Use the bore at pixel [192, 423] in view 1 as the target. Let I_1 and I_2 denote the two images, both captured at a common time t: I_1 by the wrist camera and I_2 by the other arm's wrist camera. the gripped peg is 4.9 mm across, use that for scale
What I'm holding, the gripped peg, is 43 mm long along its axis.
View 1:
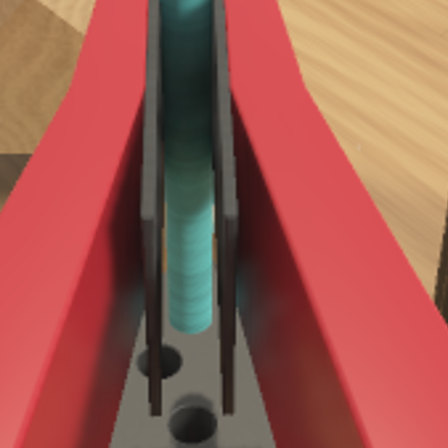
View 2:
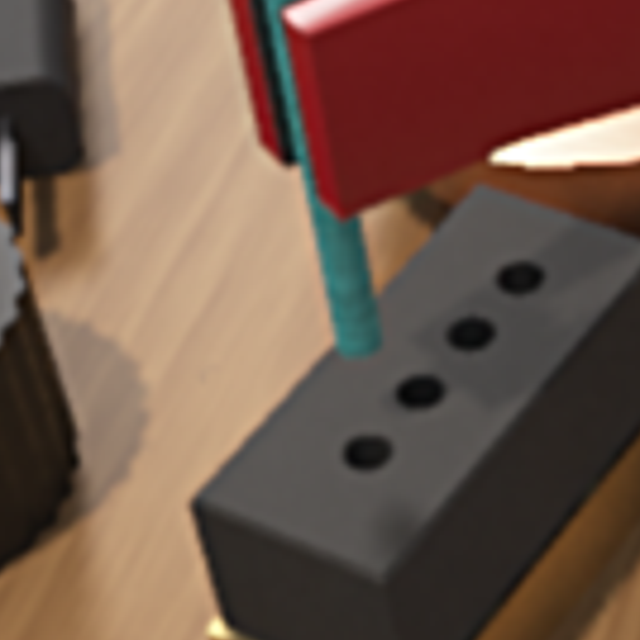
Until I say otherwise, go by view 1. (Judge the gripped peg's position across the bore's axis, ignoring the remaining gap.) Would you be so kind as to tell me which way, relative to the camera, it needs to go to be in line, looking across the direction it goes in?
Toward the camera
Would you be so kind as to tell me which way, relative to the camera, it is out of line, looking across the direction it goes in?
Away from the camera
